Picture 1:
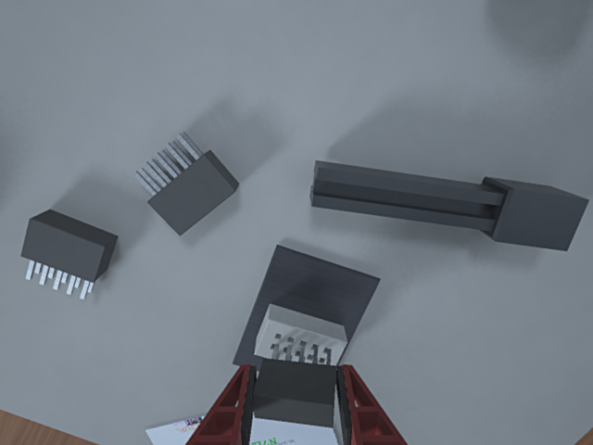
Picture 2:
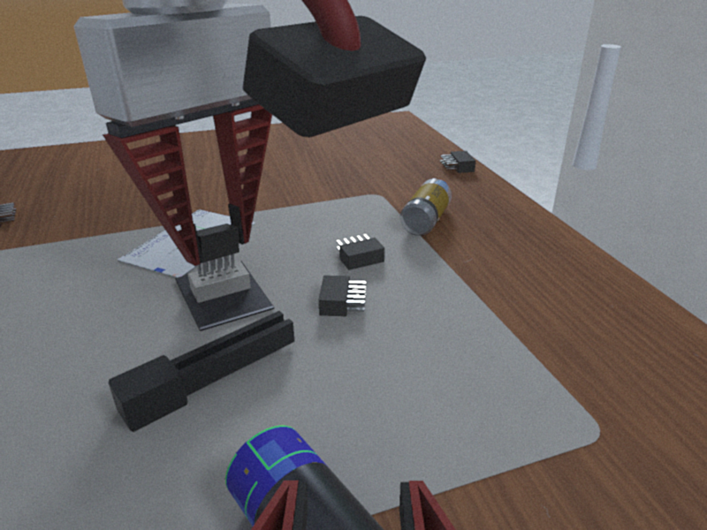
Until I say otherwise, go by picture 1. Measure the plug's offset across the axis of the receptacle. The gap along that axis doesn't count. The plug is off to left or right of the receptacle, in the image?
Right

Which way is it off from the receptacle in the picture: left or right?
Right

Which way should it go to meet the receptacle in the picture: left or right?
Left

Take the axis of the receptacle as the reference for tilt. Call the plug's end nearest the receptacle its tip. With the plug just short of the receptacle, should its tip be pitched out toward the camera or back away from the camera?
Back away from the camera

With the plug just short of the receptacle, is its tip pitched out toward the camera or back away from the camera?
Out toward the camera

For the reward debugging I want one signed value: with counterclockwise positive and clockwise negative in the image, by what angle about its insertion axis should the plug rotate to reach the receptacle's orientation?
-20°

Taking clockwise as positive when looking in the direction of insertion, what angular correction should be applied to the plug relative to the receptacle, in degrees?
20°

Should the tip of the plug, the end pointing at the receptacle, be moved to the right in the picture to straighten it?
No

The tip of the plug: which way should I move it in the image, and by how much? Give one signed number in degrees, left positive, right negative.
10°

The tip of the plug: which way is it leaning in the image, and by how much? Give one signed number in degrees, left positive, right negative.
-10°
